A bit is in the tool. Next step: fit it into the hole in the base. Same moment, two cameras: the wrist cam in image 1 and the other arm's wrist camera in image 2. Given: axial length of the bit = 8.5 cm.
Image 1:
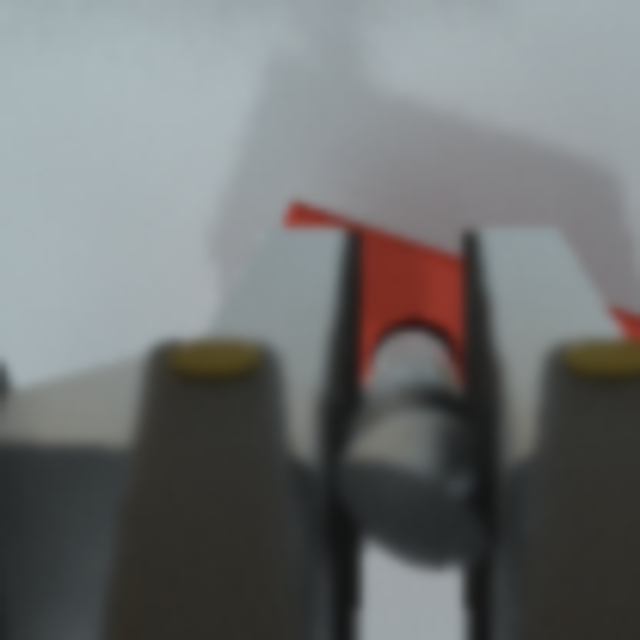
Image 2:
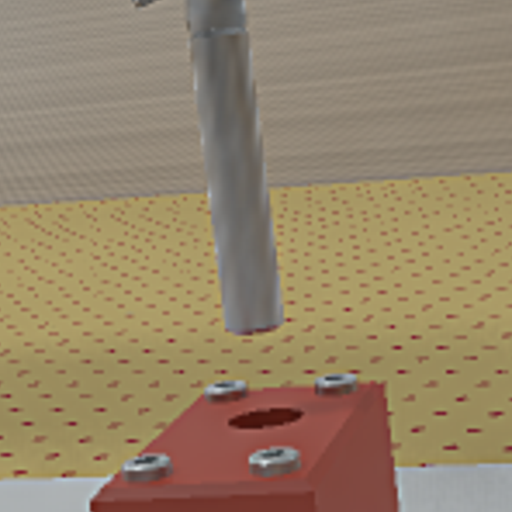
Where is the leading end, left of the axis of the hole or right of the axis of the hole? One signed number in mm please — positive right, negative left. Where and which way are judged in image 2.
0.2
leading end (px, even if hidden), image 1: [411, 369]
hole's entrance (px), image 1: [415, 363]
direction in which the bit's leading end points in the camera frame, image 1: [0.00, 0.18, 0.98]
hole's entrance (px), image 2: [265, 418]
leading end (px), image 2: [255, 329]
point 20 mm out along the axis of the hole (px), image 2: [245, 264]
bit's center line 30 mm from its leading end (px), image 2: [226, 93]
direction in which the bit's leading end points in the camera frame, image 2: [0.13, 0.98, 0.13]
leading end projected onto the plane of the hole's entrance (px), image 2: [266, 417]
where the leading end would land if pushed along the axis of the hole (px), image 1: [411, 361]
